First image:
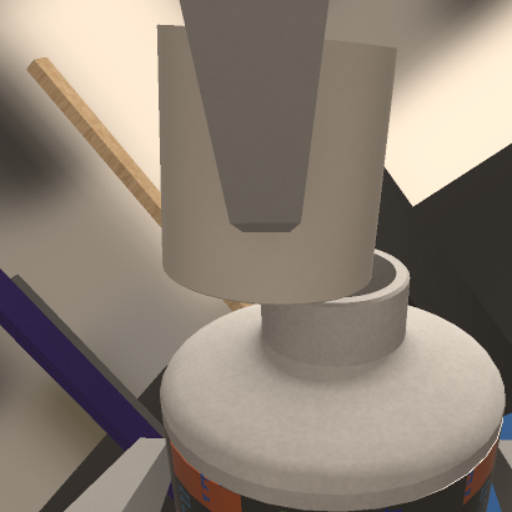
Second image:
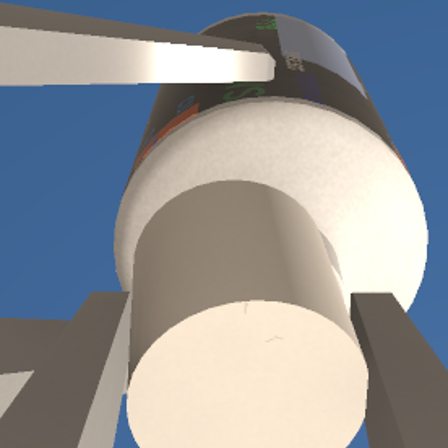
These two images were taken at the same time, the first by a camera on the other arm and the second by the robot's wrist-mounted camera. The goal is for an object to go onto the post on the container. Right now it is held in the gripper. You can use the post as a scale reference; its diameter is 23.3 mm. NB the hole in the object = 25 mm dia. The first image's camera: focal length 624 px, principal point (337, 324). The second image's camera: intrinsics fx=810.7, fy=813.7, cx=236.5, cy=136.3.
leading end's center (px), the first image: (269, 267)
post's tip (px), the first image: (334, 270)
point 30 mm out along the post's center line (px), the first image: (337, 60)
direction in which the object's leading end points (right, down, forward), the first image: [-0.09, 0.92, 0.39]
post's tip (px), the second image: (274, 308)
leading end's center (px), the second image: (229, 264)
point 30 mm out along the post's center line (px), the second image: (283, 436)
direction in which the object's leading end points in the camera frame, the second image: [-0.09, -0.41, 0.91]
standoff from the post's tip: 3.7 mm
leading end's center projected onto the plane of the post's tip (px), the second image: (229, 253)
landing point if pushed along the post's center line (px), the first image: (269, 291)

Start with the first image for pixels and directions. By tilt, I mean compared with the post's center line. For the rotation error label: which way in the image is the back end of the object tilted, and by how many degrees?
Right, 4°

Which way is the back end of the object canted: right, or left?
It's canted right.

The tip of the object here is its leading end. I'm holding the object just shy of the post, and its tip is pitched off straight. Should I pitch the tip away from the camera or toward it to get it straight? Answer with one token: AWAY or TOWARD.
AWAY

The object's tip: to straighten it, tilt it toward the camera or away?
Away, by 6°.

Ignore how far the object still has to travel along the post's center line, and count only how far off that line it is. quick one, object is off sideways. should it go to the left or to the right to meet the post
to the right

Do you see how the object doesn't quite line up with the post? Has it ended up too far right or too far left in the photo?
It's ended up too far left.

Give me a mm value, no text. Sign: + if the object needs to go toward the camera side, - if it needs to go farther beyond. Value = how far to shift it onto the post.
-7.2
